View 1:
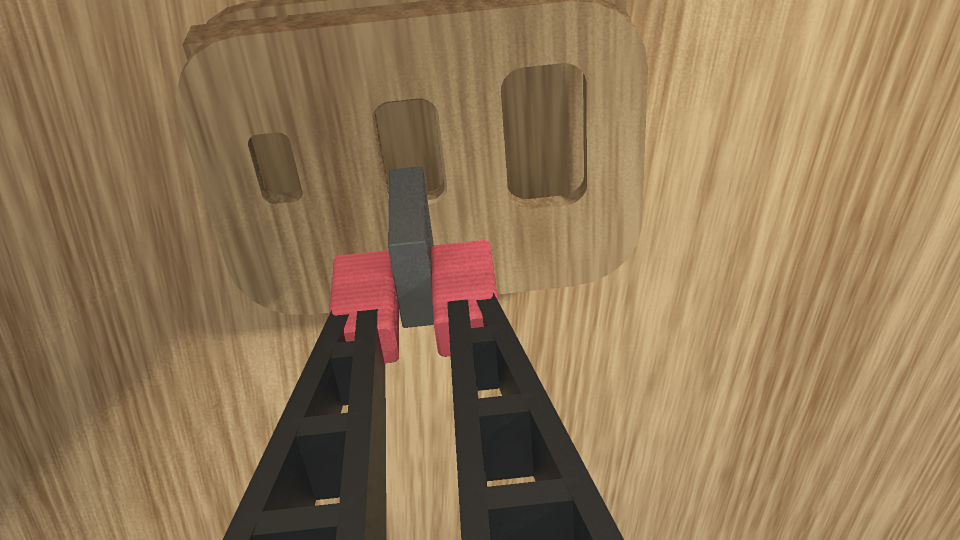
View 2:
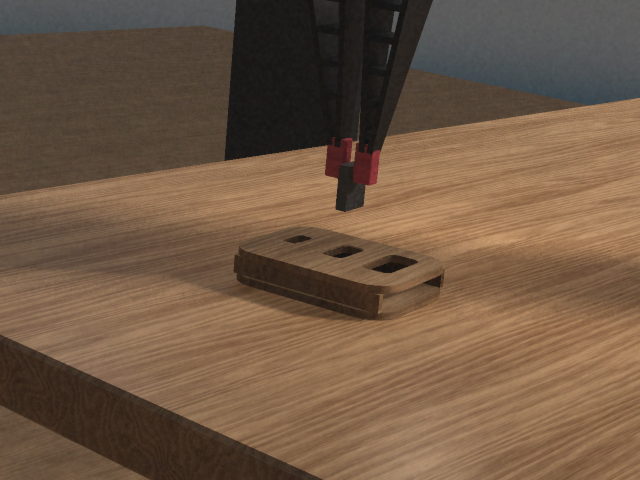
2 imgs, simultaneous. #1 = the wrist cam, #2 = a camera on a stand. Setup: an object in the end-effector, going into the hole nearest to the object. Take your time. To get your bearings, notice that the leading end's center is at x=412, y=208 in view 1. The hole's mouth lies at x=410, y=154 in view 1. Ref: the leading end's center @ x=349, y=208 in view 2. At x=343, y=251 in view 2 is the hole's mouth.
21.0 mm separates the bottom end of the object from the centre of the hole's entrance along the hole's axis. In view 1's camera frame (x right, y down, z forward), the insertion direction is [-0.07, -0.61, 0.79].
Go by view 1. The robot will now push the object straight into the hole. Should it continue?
Yes. It's lined up and straight, so push it straight in.
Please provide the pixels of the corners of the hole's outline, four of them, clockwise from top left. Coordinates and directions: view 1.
x=372, y=105, x=433, y=99, x=446, y=199, x=389, y=205
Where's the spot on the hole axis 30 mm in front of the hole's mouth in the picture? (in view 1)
x=412, y=247
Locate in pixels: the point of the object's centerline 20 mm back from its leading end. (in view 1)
x=413, y=280
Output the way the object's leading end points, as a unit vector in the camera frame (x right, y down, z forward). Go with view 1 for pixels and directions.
[-0.07, -0.61, 0.79]
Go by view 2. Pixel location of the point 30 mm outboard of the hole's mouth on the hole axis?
x=349, y=189
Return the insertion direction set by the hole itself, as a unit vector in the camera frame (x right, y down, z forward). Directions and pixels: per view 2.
[-0.09, 0.96, 0.27]
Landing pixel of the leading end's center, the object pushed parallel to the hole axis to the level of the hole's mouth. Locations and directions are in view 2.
x=345, y=250
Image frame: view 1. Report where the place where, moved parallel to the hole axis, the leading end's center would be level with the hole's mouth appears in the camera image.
x=410, y=147
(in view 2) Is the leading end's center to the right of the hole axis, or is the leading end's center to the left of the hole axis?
right
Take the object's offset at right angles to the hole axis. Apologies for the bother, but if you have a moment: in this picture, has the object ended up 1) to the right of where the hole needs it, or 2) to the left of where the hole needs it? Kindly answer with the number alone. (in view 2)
1
